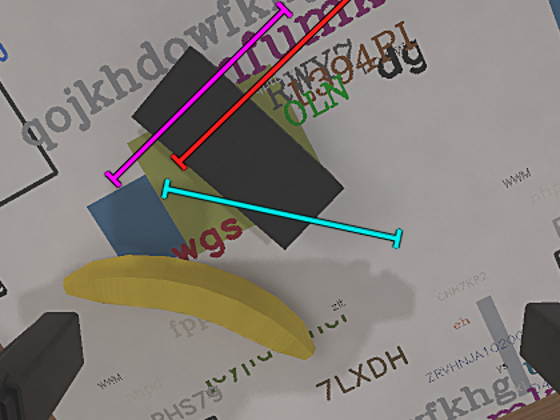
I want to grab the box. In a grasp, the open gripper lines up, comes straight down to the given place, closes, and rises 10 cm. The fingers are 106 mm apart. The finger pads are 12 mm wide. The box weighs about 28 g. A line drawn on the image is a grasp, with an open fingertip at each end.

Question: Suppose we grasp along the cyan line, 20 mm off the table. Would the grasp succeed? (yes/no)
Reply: no
